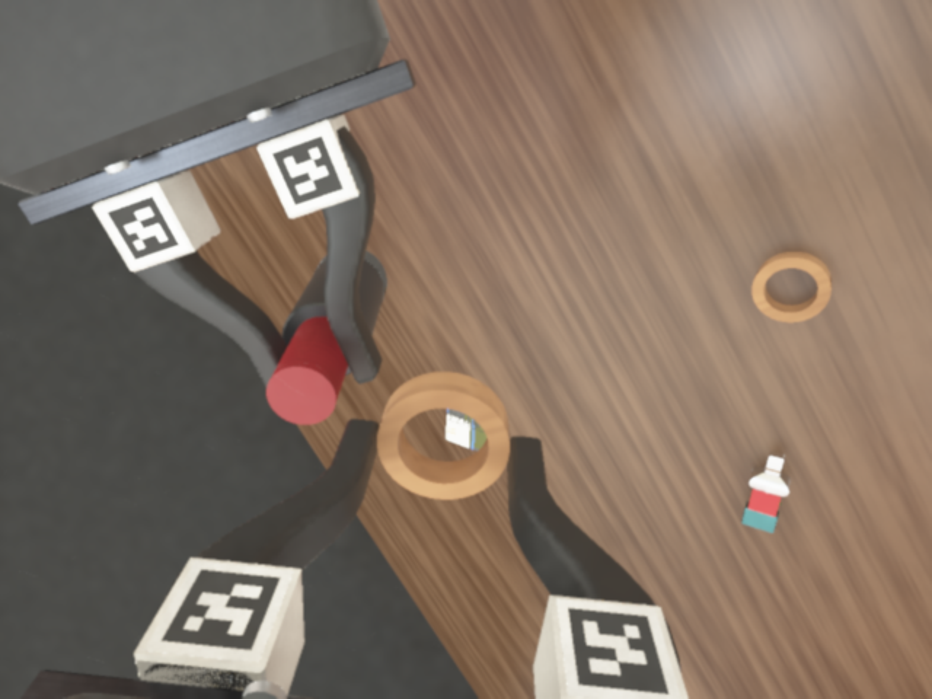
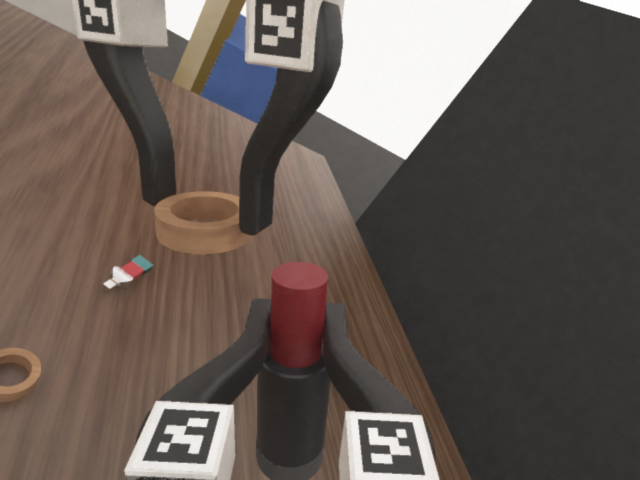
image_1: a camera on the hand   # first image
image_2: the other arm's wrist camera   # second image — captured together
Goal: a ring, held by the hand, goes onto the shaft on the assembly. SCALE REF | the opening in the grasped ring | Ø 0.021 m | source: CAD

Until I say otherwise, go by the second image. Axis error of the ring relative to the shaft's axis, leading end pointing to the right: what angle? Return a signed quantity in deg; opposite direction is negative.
-1.3

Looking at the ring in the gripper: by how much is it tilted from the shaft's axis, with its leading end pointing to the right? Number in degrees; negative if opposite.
-1.3

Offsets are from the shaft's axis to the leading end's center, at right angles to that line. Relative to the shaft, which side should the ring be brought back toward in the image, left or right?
Right

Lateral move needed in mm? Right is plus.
29.0 mm

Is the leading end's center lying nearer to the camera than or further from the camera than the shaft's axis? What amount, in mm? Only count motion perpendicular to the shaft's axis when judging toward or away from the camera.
20.8 mm further

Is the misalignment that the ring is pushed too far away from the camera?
Yes

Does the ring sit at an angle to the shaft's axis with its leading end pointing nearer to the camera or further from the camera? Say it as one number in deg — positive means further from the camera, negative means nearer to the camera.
3.1

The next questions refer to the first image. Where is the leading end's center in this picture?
[445, 426]

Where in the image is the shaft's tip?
[301, 396]

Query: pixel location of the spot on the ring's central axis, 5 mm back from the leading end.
[444, 438]

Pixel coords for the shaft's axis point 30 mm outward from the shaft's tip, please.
[265, 479]

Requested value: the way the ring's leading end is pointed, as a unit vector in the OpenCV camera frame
[0.05, -0.44, 0.90]

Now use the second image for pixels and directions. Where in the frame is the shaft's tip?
[300, 274]

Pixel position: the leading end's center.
[205, 232]

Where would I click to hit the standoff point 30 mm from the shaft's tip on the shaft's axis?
[305, 176]

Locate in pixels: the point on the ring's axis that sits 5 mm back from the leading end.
[205, 218]

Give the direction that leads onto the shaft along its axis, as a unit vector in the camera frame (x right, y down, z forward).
[-0.06, 0.91, 0.40]

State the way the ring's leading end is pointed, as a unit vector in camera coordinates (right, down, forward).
[-0.10, 0.89, 0.45]

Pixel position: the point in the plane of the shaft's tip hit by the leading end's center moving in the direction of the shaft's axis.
[206, 245]

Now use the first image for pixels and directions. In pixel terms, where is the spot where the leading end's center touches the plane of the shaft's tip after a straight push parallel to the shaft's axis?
[446, 414]

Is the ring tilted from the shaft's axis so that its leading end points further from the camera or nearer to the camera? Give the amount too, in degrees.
1.4° further
